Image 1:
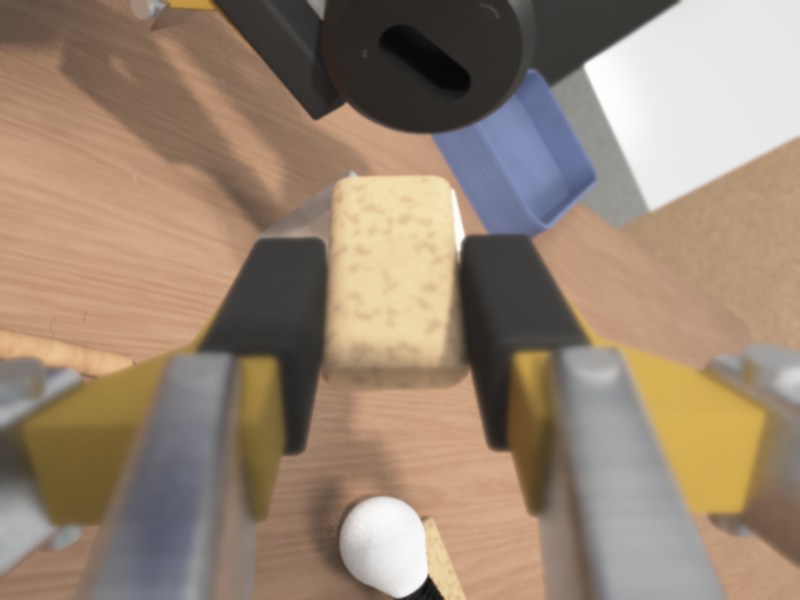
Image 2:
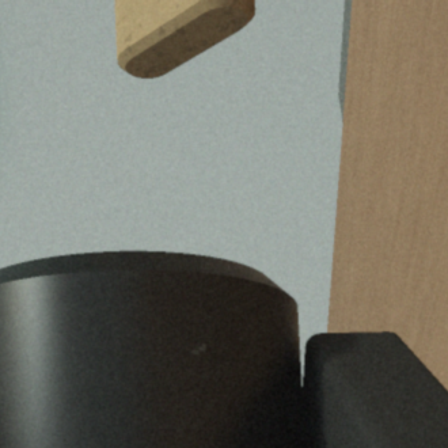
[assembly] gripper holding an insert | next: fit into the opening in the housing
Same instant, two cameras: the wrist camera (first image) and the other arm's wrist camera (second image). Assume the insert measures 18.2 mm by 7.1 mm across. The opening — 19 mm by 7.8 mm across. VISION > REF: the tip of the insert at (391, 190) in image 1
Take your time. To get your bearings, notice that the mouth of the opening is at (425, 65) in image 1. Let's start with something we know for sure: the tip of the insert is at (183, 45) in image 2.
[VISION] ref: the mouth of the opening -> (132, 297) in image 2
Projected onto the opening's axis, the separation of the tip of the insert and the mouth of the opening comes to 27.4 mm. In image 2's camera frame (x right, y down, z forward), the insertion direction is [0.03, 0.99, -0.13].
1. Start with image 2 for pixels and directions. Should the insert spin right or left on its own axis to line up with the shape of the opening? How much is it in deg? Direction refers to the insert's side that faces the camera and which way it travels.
Left, 41 deg
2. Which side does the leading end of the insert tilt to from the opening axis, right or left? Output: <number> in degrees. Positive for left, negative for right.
-1
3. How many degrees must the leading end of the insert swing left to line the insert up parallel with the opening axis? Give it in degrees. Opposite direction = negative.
+1
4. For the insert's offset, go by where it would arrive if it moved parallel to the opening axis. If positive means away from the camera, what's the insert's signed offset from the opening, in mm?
-1.7 mm
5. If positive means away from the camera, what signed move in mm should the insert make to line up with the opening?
+1.7 mm
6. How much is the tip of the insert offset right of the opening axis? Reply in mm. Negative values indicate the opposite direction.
+6.4
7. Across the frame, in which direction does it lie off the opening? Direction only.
right
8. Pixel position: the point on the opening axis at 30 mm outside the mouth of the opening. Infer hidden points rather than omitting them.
(124, 33)
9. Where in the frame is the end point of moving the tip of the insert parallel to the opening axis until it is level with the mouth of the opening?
(193, 291)
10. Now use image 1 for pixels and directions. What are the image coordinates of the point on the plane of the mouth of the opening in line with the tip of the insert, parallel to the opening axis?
(393, 82)
